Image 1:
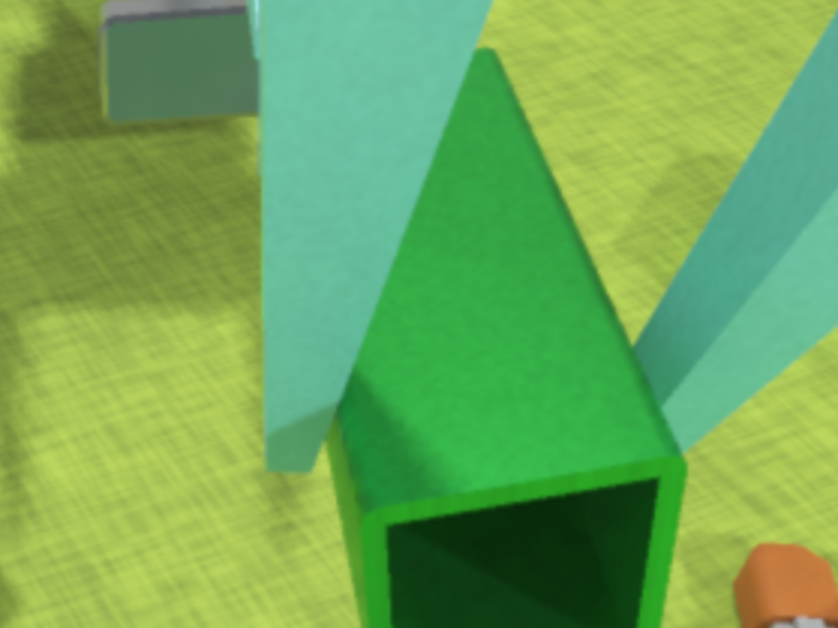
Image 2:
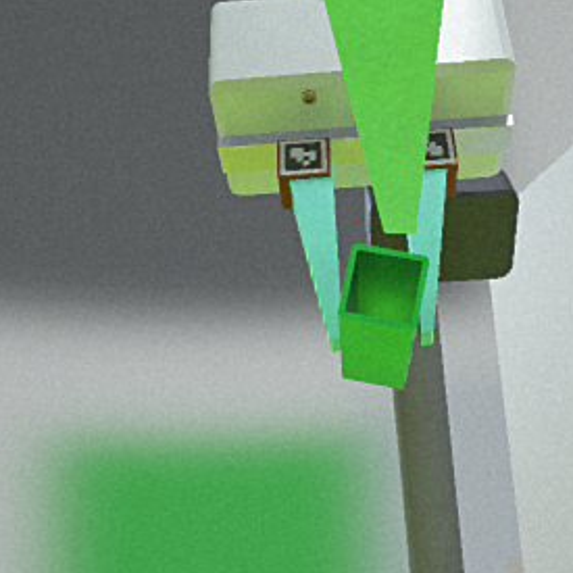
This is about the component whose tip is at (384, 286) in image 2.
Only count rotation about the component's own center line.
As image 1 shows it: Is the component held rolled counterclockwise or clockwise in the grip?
Counterclockwise
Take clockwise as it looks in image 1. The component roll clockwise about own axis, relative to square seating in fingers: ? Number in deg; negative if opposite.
-15
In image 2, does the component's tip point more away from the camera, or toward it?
Toward
